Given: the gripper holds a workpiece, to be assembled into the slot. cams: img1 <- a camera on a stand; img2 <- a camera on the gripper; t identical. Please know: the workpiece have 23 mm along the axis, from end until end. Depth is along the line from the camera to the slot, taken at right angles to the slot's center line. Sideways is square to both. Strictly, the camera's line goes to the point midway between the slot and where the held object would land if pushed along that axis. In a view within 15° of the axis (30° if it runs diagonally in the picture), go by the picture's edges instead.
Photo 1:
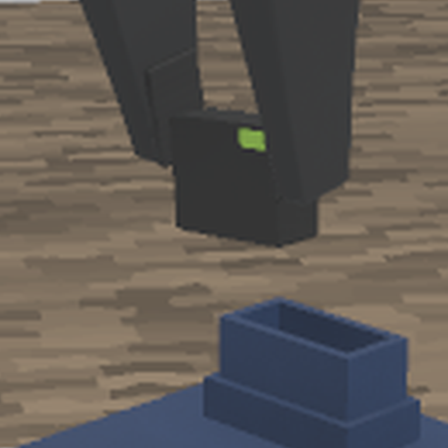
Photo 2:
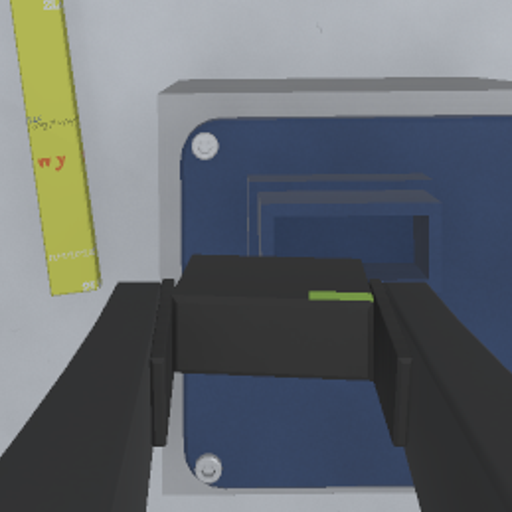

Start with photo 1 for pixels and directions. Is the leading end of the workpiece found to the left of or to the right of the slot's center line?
left
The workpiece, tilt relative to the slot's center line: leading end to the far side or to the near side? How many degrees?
4° to the near side
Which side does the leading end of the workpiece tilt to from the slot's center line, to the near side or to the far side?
near side
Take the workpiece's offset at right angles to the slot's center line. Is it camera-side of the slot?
No.
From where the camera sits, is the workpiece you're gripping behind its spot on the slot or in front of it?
Behind
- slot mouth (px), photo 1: [312, 326]
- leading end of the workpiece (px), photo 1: [247, 234]
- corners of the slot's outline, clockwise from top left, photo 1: [235, 316], [279, 302], [390, 337], [347, 353]
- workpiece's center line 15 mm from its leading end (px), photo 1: [243, 157]
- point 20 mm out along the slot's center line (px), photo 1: [314, 226]
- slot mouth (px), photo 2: [351, 248]
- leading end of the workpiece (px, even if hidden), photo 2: [275, 287]
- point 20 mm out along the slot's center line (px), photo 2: [372, 281]
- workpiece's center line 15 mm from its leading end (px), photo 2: [272, 319]
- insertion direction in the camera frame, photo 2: [0.00, -0.02, 1.00]
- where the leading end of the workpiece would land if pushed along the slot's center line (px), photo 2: [270, 261]
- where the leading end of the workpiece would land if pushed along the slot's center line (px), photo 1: [246, 310]
